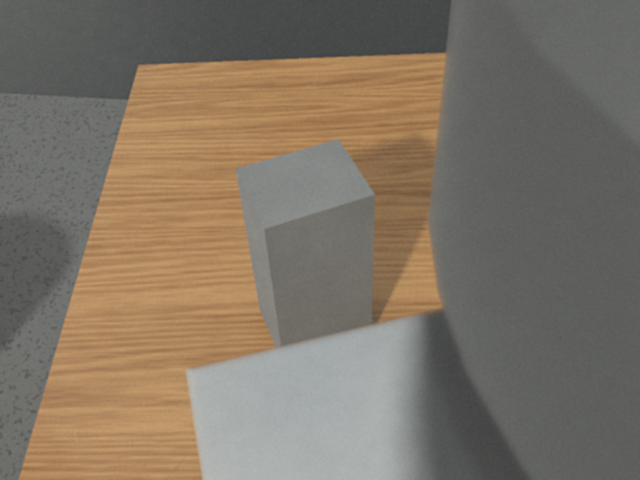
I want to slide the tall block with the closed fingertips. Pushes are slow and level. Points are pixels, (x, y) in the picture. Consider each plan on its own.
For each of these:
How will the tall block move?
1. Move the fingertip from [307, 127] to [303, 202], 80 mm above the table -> It starts to tip over.
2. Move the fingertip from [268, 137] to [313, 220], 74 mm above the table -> It starts to tip over.
